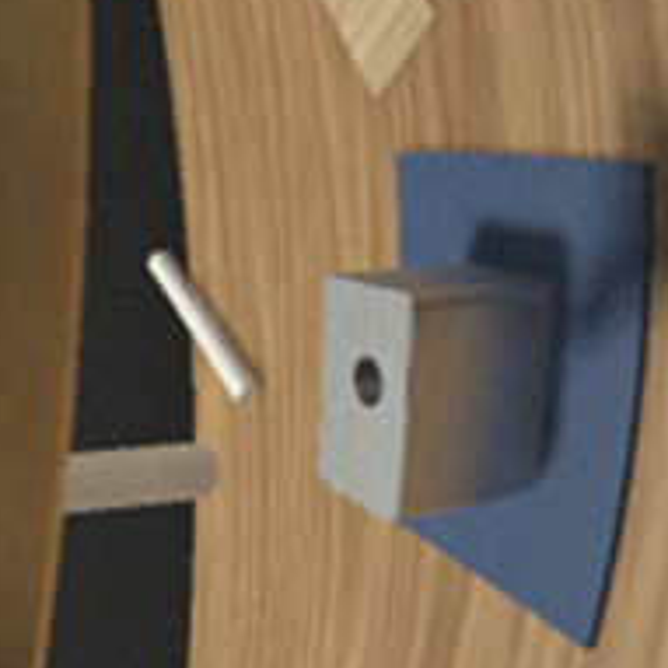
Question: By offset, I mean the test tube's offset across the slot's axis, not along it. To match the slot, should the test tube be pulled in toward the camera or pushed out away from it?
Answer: Pushed out
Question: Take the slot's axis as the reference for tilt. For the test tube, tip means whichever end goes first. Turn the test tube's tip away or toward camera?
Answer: toward
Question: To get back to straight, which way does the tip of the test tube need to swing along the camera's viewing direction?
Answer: Toward the camera
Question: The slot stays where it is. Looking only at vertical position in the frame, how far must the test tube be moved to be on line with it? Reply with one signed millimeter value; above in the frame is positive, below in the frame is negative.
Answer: +12 mm
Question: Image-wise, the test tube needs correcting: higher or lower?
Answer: Higher
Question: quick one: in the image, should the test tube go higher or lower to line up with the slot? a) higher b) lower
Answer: a
